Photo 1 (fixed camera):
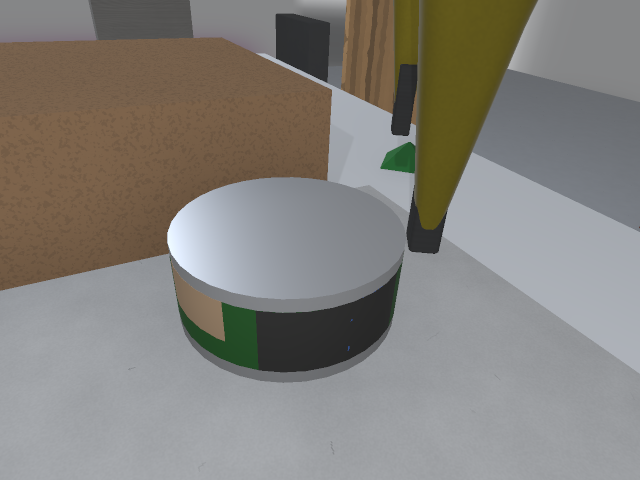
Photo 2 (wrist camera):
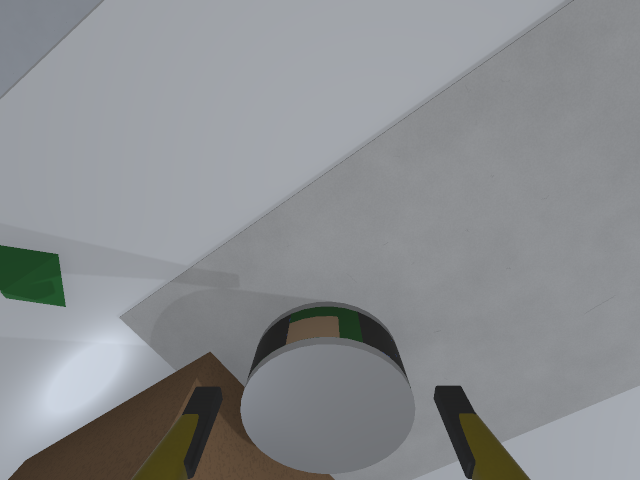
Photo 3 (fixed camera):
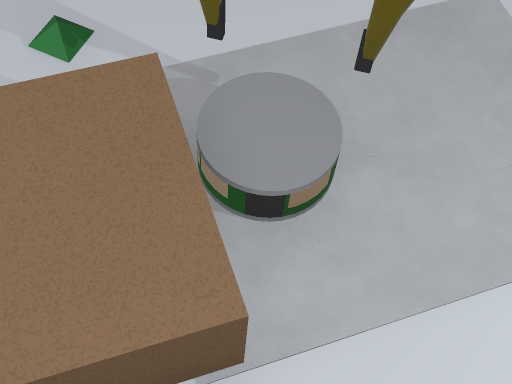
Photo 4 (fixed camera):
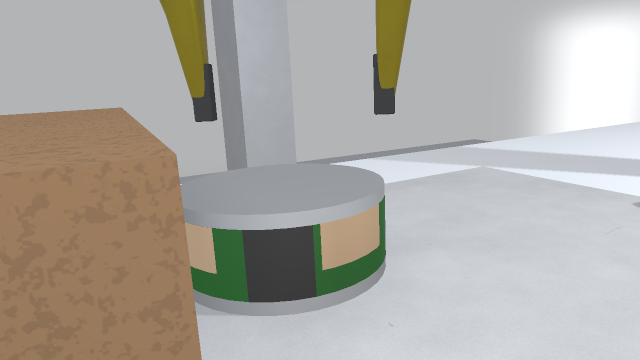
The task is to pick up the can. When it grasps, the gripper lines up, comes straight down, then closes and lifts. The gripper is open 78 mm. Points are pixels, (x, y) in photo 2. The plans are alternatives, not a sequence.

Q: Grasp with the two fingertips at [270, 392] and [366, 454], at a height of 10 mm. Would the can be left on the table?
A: Yes

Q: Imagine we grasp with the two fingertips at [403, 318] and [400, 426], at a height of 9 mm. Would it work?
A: No.
